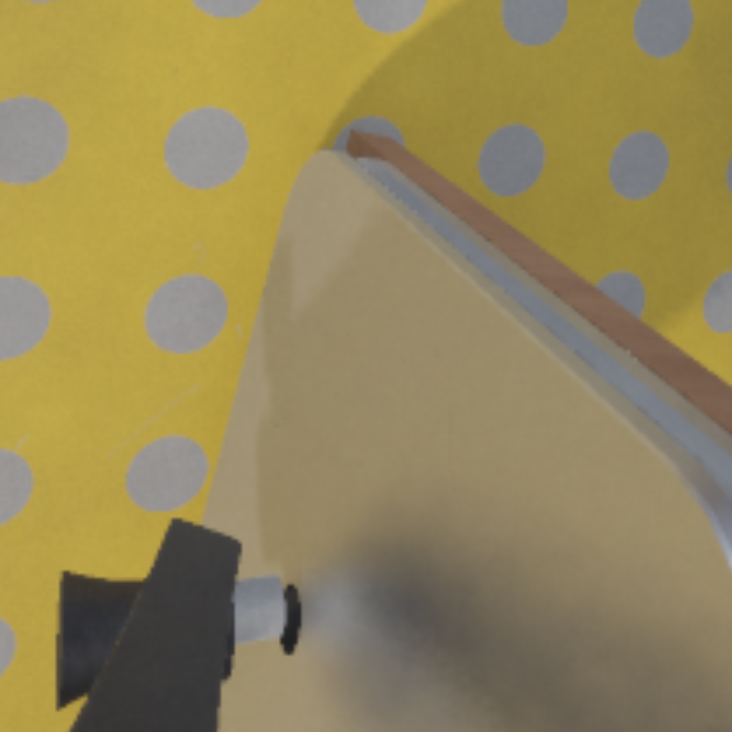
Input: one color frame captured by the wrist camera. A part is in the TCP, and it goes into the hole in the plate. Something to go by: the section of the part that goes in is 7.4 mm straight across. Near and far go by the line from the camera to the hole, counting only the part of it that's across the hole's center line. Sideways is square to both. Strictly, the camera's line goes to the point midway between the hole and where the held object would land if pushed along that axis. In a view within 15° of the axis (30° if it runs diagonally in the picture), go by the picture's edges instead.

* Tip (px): [278, 605]
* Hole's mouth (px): [289, 618]
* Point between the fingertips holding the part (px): [178, 608]
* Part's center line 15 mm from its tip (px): [167, 622]
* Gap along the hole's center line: 2.2 mm
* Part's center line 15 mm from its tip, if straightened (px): [171, 606]
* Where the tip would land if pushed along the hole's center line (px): [293, 605]
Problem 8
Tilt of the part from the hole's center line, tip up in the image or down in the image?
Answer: Up
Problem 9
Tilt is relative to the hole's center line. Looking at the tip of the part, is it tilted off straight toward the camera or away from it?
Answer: Toward
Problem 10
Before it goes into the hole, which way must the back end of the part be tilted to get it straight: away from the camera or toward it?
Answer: The back end must be tilted 7° toward the camera.
